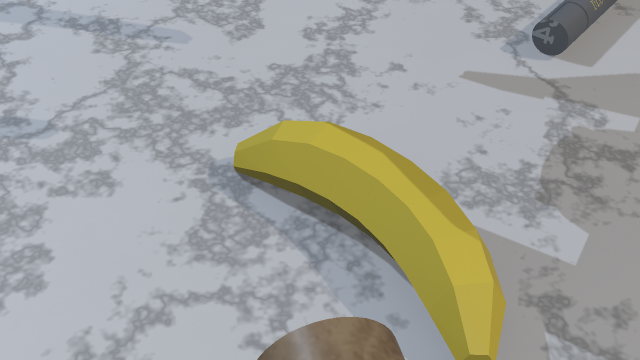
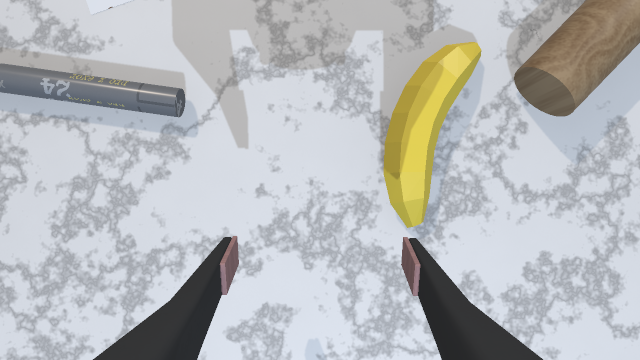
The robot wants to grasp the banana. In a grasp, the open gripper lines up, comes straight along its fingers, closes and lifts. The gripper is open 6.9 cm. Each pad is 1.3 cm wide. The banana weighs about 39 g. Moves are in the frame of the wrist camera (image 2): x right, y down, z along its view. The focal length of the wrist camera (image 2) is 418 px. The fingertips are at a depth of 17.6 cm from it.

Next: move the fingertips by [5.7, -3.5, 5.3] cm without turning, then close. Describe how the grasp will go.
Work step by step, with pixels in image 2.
Open fingertips: [361, 169] and [487, 169]
Their height above the table: 0.9 cm
Way in: clear.
The fingers overlap it by 1.5 cm from their tips.
Width at the pads: 2.7 cm
Once gripped, the pads press on it about 5° from head-on.
Weight: about 39 g
Center of mass: [423, 124]
The pads can hold that.
Answer: It's held firmly, and lifts cleanly.

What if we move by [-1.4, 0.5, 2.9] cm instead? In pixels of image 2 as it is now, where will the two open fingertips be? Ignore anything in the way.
[221, 250] and [361, 251]

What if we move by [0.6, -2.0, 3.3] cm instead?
[262, 198] and [400, 198]
